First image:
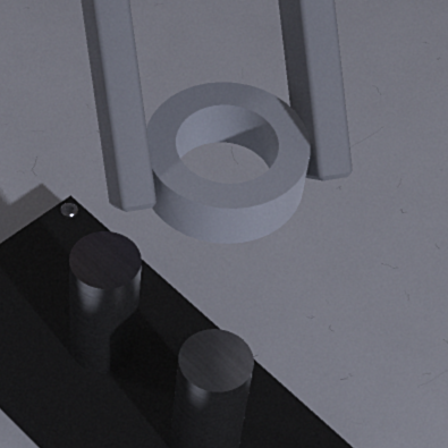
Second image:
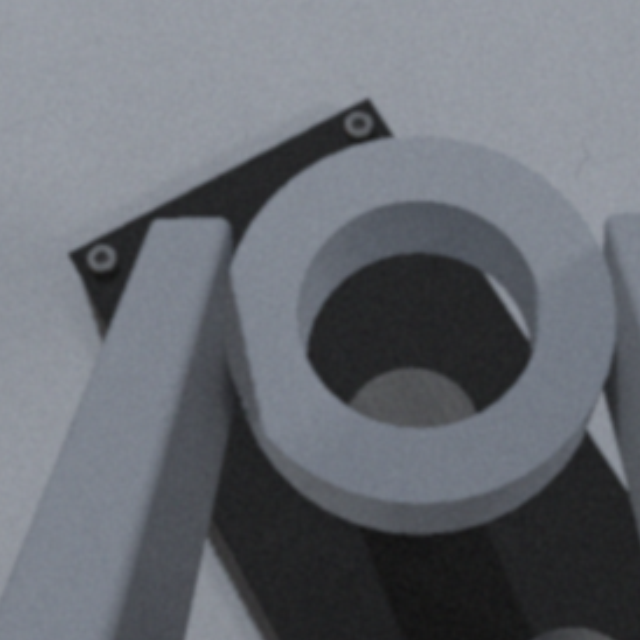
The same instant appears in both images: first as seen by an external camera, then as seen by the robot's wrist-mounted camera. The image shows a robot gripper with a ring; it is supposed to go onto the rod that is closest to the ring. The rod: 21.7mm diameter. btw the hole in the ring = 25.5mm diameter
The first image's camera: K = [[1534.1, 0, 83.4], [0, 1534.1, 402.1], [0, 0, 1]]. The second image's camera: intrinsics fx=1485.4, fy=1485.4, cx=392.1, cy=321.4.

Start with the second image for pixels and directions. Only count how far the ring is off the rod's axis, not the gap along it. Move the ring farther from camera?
Yes
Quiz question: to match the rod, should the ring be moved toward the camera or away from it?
Away from it
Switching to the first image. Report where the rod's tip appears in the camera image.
(216, 360)
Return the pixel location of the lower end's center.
(222, 180)
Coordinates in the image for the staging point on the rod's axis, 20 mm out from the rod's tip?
(221, 320)
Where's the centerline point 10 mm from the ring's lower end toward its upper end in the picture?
(225, 154)
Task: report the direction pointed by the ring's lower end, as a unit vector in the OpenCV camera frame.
[-0.01, 0.53, 0.85]
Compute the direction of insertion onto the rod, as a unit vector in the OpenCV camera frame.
[-0.01, 0.53, 0.85]
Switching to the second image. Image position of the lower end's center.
(418, 355)
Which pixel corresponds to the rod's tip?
(410, 433)
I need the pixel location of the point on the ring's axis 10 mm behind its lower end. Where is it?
(418, 324)
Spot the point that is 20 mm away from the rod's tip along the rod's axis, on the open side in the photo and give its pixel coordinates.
(410, 394)
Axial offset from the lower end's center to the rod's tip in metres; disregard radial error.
0.0673 m
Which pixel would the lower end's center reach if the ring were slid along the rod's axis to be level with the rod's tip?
(418, 500)
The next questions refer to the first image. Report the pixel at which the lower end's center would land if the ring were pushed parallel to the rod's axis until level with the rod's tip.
(203, 330)
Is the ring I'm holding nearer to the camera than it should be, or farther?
It's farther than it should be.
